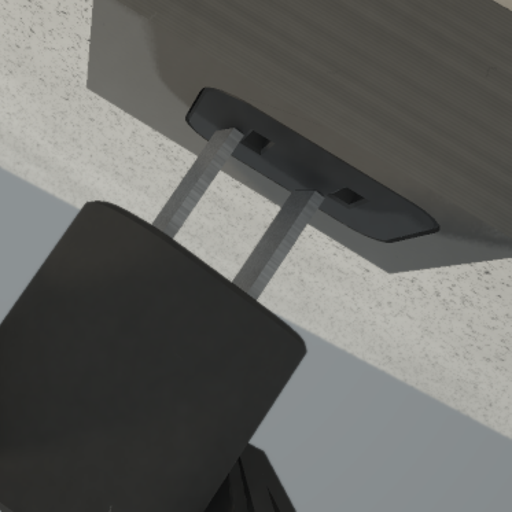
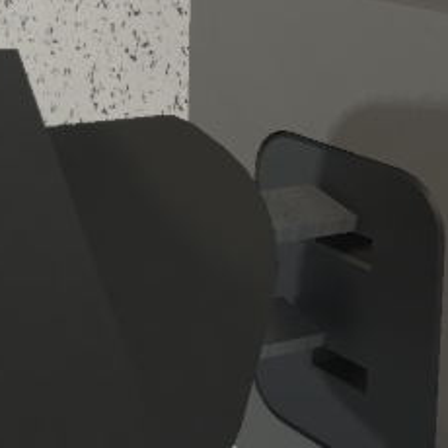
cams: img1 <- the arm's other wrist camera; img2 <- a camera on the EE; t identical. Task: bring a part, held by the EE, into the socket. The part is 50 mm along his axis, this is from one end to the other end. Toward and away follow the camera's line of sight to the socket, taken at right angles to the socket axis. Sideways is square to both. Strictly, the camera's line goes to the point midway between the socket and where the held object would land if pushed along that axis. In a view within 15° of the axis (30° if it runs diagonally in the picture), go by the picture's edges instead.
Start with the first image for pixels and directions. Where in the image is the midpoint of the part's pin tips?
(270, 161)

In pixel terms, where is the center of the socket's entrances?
(301, 170)

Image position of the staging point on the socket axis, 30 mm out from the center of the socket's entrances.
(171, 386)

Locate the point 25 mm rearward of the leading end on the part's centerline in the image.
(156, 330)

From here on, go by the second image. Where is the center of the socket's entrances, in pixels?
(337, 304)

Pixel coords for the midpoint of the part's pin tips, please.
(319, 264)

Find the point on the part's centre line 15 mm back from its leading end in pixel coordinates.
(195, 286)

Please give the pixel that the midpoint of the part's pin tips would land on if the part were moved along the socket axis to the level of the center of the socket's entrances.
(323, 263)

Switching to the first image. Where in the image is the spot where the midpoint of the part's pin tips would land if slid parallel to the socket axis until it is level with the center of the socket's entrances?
(272, 158)

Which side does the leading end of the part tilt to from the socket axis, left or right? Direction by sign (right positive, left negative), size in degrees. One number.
3

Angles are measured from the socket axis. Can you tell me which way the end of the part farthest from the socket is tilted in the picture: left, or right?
Left

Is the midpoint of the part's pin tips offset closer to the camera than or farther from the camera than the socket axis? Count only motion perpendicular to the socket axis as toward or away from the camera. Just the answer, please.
Farther

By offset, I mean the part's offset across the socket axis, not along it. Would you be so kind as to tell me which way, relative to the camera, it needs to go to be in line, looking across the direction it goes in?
Toward the camera

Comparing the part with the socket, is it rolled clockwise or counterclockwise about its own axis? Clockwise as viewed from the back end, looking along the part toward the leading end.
Clockwise

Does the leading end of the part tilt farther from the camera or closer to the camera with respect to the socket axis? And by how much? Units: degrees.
1° farther

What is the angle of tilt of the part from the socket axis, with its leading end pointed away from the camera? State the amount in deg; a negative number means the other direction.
1
